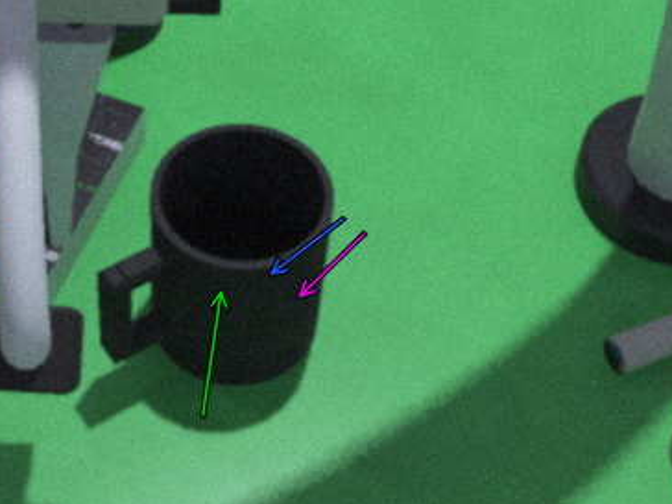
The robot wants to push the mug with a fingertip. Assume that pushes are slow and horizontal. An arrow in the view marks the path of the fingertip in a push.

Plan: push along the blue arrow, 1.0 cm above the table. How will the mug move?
It slides along with almost no turn.
